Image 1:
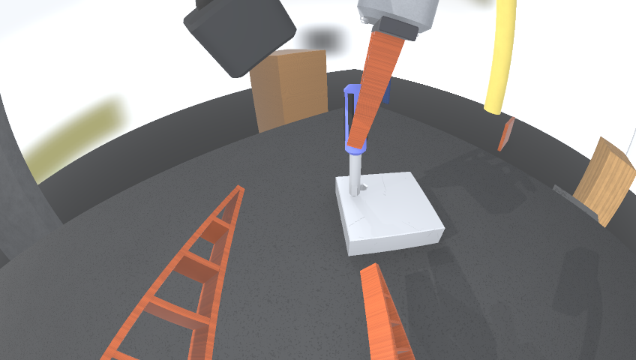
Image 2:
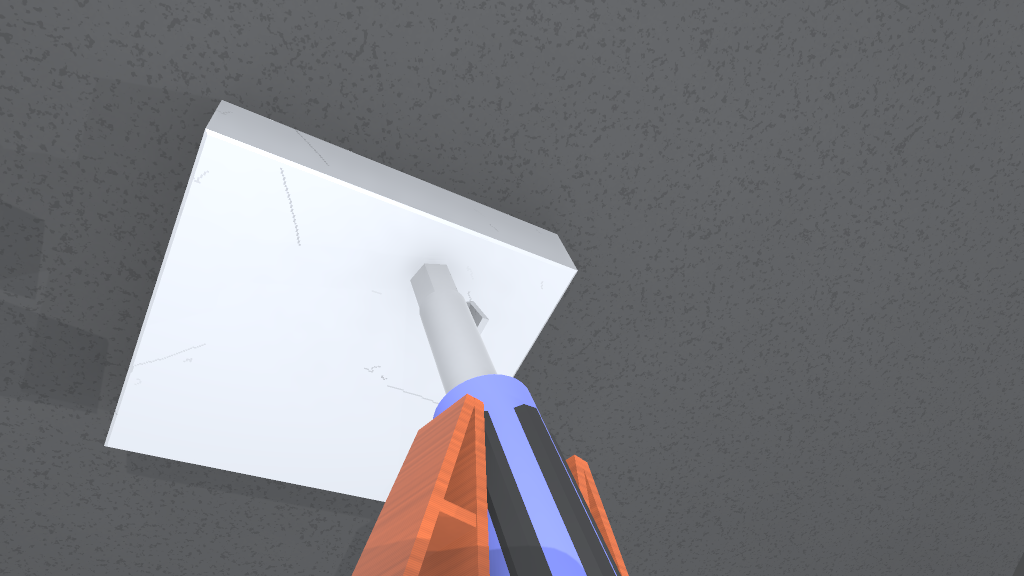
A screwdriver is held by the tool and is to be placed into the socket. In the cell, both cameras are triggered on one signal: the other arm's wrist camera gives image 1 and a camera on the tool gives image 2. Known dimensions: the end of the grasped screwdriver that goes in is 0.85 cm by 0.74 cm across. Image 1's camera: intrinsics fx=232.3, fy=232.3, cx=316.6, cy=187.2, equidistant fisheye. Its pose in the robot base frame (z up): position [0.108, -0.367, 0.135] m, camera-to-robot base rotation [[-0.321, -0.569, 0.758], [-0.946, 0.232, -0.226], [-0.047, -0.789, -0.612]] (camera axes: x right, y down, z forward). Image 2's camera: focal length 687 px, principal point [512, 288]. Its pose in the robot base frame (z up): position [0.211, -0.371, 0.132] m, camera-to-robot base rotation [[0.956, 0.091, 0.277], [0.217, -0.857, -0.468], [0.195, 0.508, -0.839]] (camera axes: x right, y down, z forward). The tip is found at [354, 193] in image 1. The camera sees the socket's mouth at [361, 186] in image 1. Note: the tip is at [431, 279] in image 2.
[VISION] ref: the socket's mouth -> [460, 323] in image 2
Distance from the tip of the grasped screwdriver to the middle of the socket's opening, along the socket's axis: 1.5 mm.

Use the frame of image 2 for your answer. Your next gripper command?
Swing the screwdriver's tail end 5° left and 4° to the near side, pivoting on its tip. Twist it 15° counterclockwise, as seen from its tail end. Shift the screwdriver 4 mm right and 13 mm to the far side. Then guide it straight in.
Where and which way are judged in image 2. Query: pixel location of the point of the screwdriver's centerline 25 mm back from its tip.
[462, 361]
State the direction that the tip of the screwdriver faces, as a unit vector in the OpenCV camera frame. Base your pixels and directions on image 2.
[-0.29, -0.54, 0.79]
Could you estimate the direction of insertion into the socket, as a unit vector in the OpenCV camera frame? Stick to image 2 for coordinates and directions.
[-0.19, -0.51, 0.84]
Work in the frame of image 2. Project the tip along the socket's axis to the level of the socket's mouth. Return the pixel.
[430, 275]
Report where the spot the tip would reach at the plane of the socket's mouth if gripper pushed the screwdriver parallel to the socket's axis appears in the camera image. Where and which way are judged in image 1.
[354, 195]
